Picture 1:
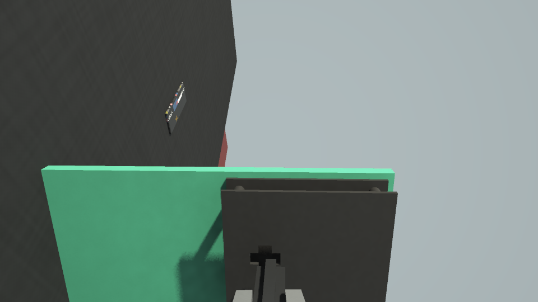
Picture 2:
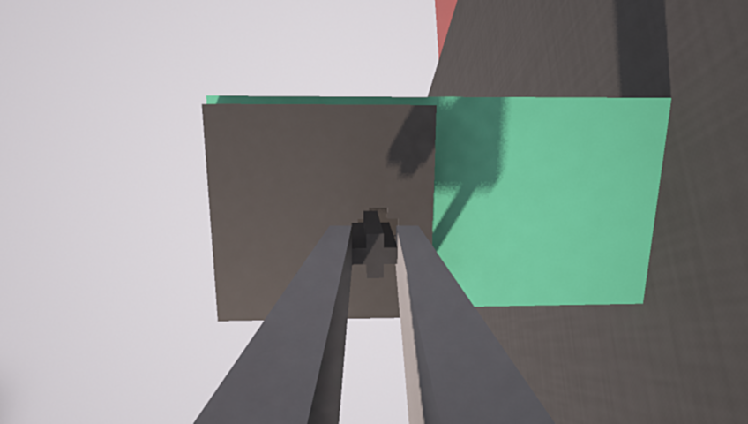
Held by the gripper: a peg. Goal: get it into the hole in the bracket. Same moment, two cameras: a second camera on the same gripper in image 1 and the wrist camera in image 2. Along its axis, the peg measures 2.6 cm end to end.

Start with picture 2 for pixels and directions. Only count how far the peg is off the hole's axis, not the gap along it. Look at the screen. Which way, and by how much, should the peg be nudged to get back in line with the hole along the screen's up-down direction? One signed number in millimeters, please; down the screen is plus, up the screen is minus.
+1.2 mm
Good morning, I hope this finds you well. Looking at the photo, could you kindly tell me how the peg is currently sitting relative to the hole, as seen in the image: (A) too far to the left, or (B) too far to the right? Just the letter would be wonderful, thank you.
A
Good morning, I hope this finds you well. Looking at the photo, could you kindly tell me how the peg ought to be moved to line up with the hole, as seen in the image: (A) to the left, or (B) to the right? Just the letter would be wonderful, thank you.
B
